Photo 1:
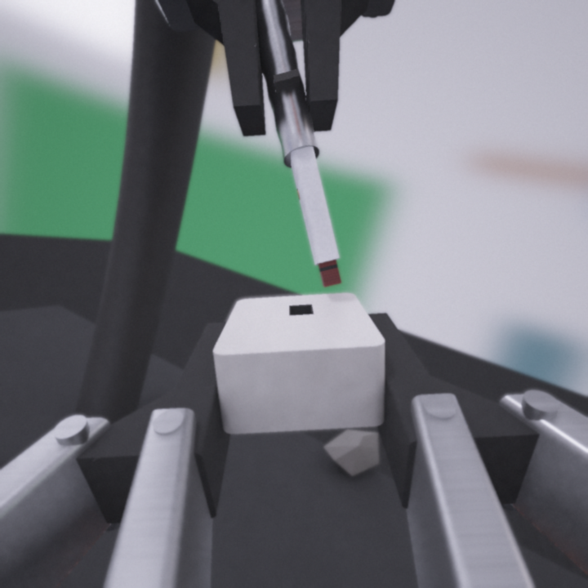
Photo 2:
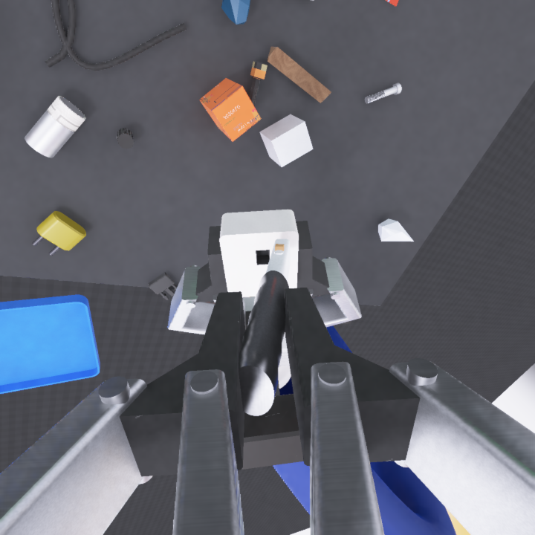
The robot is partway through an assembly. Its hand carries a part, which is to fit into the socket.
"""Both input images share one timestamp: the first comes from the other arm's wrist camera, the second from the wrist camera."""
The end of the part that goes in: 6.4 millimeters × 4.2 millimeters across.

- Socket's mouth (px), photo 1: (300, 309)
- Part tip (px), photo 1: (332, 285)
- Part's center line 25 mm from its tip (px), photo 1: (308, 187)
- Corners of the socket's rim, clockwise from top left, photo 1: (290, 305), (310, 304), (312, 314), (290, 315)
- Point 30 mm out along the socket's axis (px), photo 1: (293, 174)
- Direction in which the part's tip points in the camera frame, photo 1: [0.23, 0.97, 0.01]
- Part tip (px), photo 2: (283, 247)
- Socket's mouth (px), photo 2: (262, 257)
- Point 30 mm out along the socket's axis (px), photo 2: (266, 314)
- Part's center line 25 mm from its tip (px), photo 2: (276, 279)
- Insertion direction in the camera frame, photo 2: [-0.04, -0.65, 0.76]
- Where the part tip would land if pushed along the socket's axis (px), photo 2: (283, 242)
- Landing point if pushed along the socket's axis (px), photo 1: (332, 298)
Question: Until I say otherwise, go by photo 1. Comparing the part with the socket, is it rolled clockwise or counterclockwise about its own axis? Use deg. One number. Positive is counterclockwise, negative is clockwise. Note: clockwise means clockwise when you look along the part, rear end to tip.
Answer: 1
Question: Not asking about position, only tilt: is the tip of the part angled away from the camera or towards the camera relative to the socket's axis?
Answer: Towards
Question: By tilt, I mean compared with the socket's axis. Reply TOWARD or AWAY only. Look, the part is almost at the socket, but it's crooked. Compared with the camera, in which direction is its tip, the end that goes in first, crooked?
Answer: TOWARD
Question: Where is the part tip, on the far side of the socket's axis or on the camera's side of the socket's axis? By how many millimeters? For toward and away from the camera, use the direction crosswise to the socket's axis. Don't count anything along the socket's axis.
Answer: 7.7 mm to the far side
